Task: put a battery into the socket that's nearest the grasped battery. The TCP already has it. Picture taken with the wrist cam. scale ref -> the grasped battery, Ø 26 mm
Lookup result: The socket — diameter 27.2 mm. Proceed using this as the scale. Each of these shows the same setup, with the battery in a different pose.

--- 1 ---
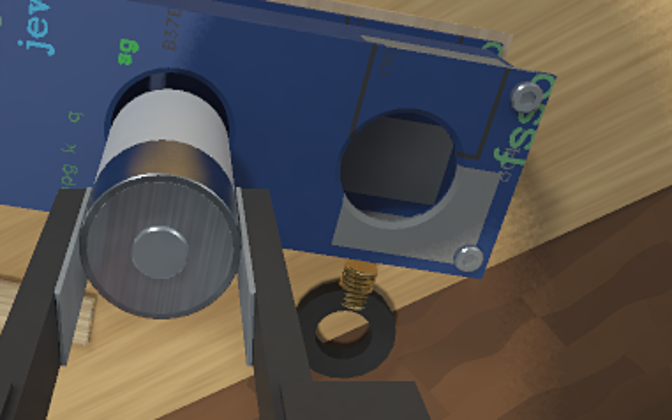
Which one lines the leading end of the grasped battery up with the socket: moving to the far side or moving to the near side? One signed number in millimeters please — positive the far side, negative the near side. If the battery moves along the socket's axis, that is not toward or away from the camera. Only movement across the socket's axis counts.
0.0
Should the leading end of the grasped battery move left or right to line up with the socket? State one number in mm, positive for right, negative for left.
0.0
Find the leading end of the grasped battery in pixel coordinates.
(168, 148)

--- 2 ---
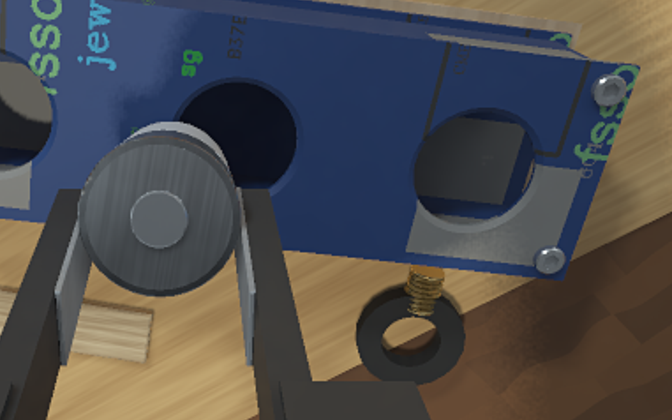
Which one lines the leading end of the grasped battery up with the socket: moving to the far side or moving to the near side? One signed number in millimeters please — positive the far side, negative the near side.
-6.7
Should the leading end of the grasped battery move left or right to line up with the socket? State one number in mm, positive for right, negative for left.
14.7
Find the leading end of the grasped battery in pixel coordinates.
(170, 181)

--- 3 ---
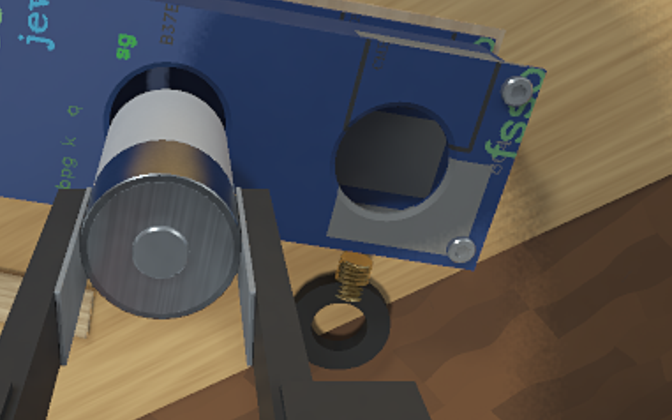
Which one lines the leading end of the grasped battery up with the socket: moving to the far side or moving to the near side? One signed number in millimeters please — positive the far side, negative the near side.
-0.3
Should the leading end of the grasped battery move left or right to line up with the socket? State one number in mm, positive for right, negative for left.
-0.3
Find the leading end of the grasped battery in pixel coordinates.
(166, 148)

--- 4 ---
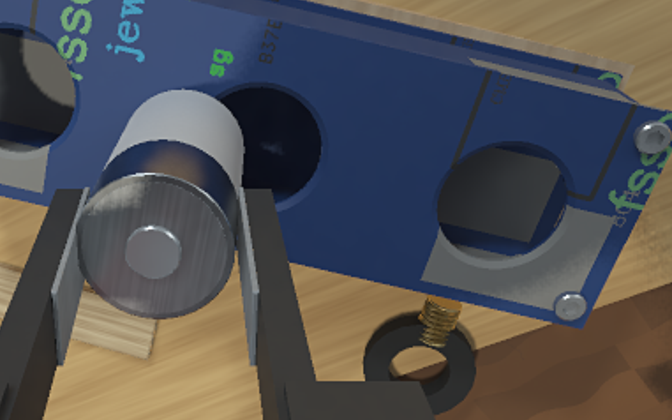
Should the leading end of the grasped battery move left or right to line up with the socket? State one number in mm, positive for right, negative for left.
15.8
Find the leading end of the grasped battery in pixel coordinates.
(183, 148)

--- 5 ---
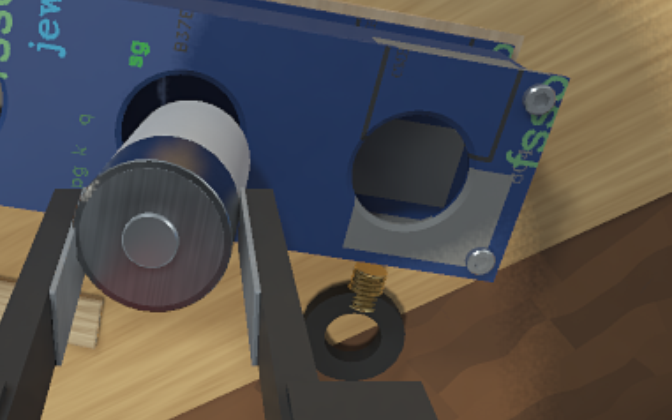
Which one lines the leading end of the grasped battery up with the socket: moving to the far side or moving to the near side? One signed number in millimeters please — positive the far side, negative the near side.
-2.4
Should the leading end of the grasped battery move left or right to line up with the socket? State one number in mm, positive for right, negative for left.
-2.2
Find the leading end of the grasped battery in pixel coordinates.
(190, 159)

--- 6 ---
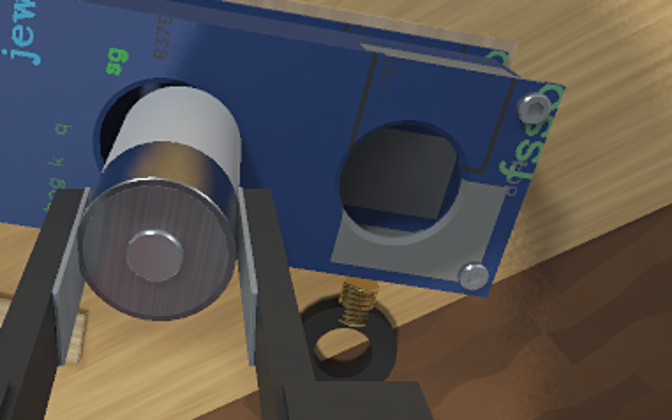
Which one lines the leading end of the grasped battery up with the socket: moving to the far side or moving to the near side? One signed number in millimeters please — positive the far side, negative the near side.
1.2
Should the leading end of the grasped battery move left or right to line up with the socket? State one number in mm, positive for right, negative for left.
-4.1
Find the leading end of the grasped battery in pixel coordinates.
(180, 144)

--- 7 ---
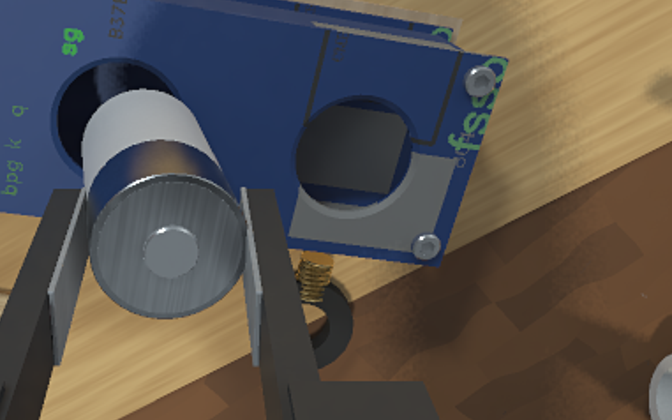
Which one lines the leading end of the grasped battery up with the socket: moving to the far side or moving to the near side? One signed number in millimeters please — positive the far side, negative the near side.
-3.5
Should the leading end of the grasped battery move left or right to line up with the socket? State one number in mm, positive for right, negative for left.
-5.1
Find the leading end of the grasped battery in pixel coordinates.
(142, 148)

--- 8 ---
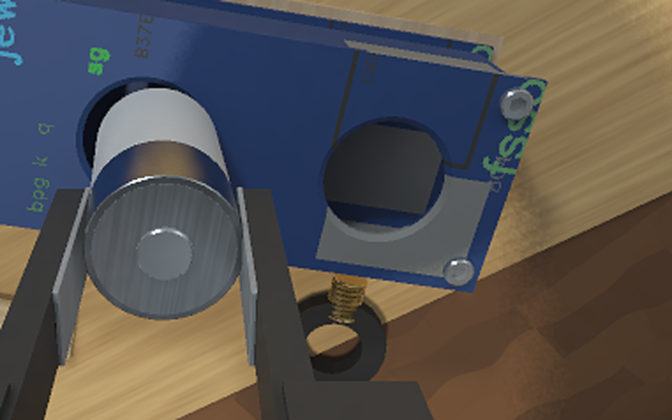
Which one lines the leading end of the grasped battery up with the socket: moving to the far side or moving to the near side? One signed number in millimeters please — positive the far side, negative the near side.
0.7
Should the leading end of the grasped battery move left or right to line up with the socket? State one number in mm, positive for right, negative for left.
-2.9
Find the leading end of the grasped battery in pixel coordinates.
(157, 146)
